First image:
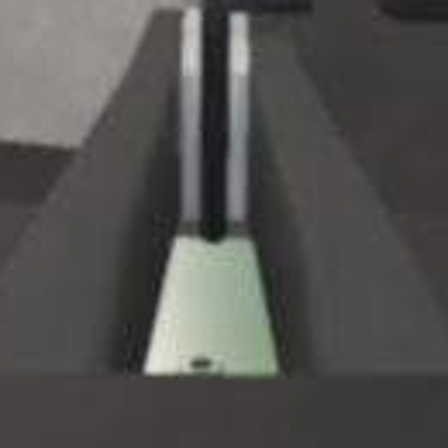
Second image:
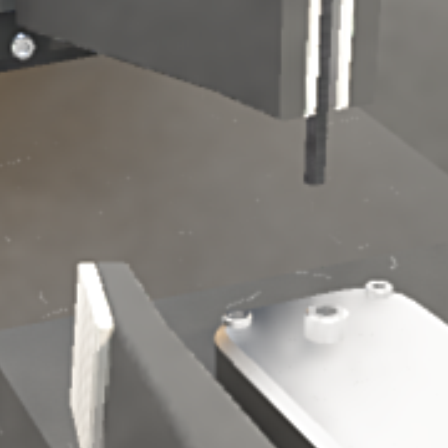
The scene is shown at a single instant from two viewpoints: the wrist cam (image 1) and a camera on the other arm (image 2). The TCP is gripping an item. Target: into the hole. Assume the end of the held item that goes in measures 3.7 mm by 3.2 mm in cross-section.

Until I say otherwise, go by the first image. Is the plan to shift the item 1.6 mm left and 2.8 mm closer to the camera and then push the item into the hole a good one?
No. That move goes the wrong way. Roll the item 2.6 degrees clockwise, as seen from its tail end. Move the item 1.6 mm left and 2.8 mm farther from the camera. Then push it straight in.
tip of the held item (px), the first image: [213, 239]
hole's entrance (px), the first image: [201, 364]
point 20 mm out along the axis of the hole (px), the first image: [201, 243]
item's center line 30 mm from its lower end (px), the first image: [215, 31]
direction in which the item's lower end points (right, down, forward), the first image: [-0.01, 0.90, 0.43]
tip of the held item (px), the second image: [314, 182]
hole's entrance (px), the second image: [326, 310]
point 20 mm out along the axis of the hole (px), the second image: [331, 198]
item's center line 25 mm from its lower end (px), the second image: [320, 26]
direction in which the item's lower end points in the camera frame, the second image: [0.09, 0.87, 0.49]
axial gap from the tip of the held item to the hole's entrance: 22.1 mm
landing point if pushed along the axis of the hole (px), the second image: [309, 306]
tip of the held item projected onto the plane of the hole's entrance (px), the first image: [212, 375]
